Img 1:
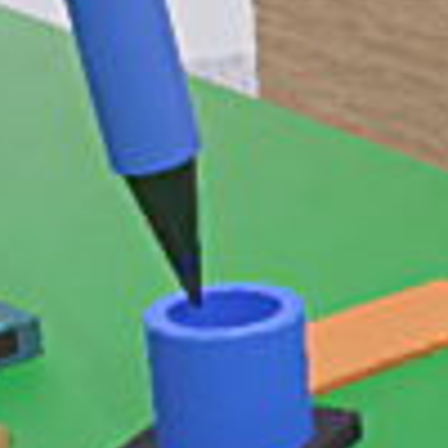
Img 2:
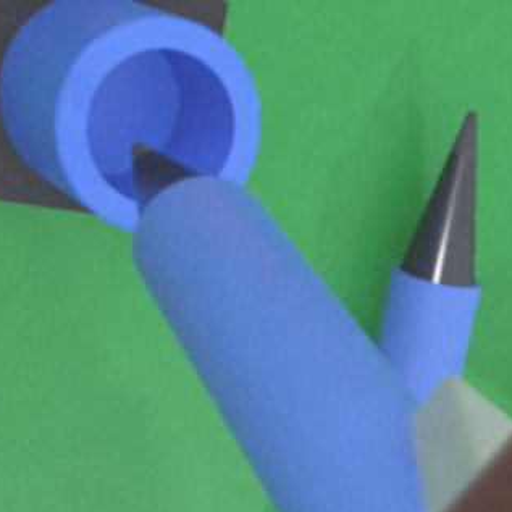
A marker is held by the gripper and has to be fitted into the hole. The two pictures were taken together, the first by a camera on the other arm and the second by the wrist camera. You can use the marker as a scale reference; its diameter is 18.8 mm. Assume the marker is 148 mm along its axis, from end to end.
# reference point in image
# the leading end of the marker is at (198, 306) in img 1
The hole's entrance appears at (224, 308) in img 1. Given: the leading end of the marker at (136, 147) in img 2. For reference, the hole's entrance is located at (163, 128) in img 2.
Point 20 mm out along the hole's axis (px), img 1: (216, 215)
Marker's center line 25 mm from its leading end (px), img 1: (167, 196)
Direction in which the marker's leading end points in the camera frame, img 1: [0.19, 0.86, 0.48]
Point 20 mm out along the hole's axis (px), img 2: (217, 156)
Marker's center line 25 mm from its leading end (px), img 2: (182, 214)
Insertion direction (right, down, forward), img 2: [-0.55, -0.38, 0.74]
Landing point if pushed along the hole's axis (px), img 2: (133, 145)
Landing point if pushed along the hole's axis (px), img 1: (198, 312)
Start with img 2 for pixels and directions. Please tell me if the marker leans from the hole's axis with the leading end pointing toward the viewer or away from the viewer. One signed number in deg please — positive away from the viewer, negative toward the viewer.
1
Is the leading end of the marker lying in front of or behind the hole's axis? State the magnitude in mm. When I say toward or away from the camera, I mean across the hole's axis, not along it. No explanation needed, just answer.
3 mm in front
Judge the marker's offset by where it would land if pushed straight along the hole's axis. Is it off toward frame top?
No
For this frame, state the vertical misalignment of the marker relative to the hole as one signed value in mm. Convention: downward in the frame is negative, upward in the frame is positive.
-4 mm
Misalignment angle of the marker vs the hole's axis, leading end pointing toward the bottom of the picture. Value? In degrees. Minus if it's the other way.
-12
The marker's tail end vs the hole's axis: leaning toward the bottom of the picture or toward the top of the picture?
Down
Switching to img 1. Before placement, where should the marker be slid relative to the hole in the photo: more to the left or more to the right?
It should be slid more to the right.
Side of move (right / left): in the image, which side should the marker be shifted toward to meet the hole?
Right
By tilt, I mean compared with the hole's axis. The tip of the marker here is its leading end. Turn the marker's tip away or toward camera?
toward
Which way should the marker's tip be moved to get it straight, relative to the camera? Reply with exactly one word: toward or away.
toward
